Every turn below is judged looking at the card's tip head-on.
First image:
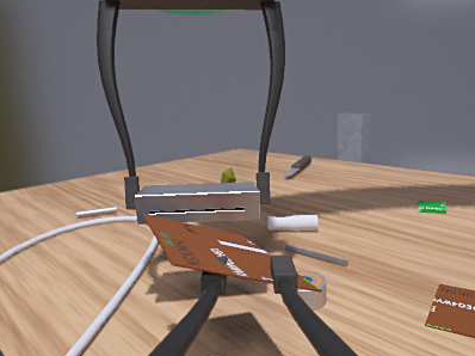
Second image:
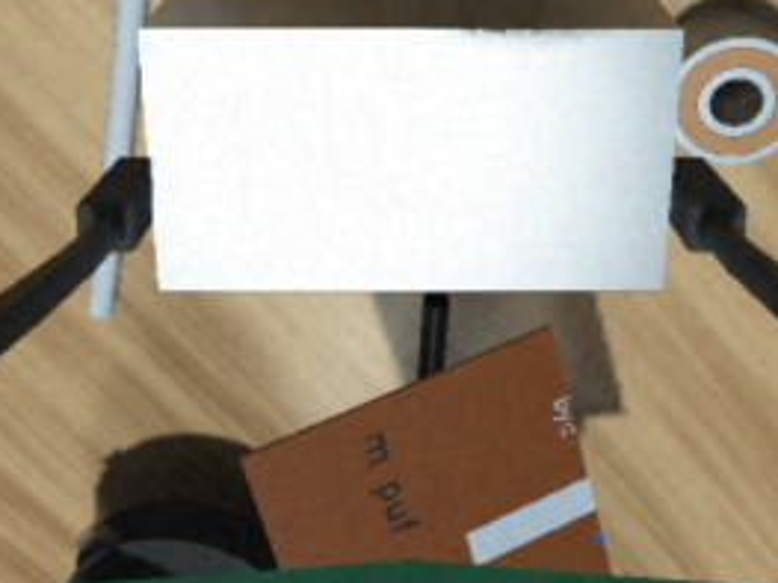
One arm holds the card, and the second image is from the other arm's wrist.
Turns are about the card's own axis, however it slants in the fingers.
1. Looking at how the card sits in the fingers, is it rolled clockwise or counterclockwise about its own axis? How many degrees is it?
counterclockwise, 18 degrees

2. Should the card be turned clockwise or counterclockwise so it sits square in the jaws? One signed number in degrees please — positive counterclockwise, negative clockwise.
-18
